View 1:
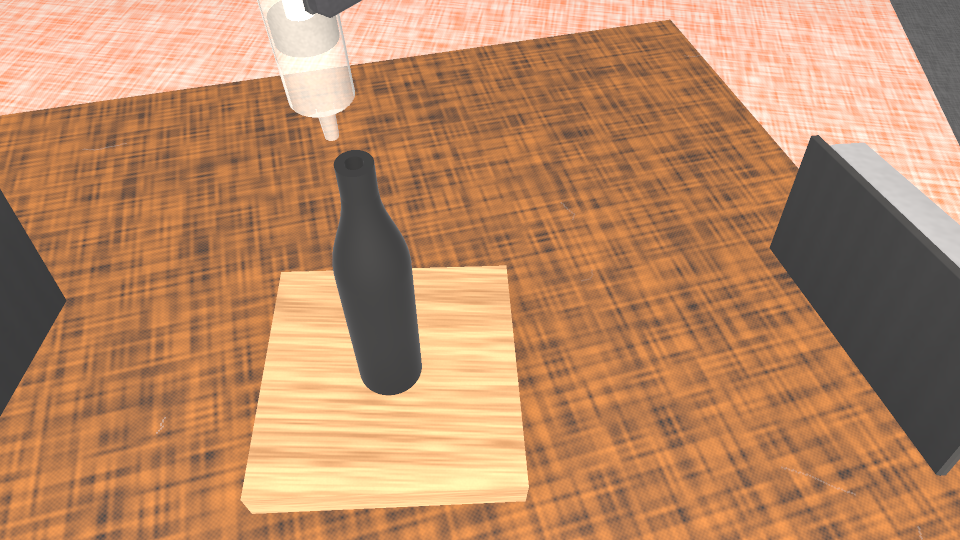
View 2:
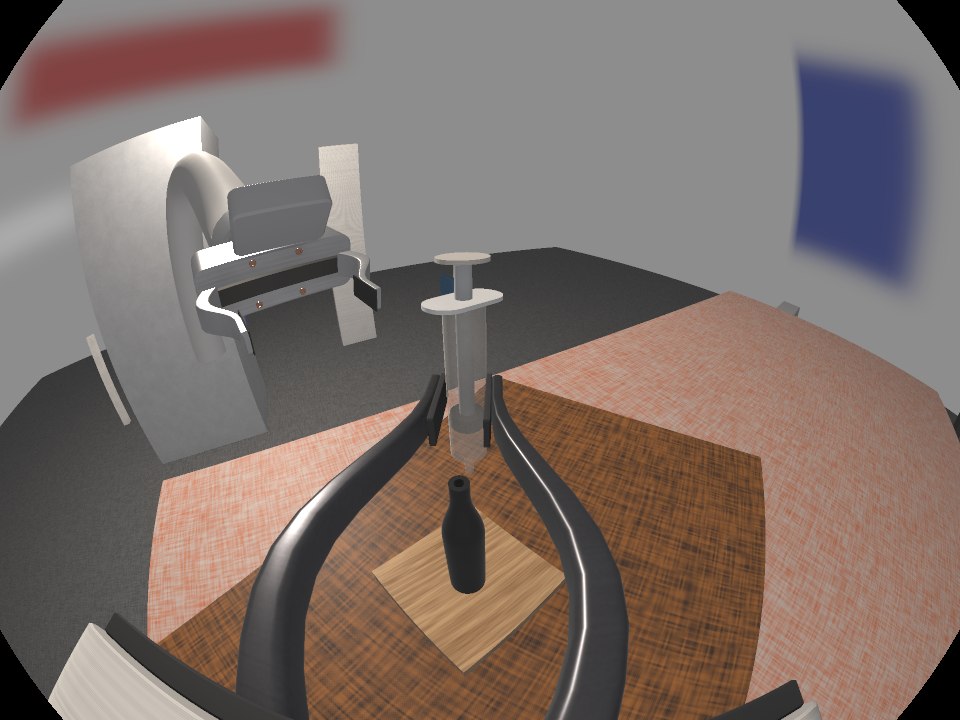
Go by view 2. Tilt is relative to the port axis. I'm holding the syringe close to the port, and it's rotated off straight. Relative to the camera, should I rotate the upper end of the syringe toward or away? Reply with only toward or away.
toward
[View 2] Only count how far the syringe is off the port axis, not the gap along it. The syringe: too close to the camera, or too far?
Too far
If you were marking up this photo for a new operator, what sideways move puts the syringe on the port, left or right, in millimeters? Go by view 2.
Left, 5.3 mm
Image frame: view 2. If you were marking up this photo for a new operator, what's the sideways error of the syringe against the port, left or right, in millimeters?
Right, 5.3 mm
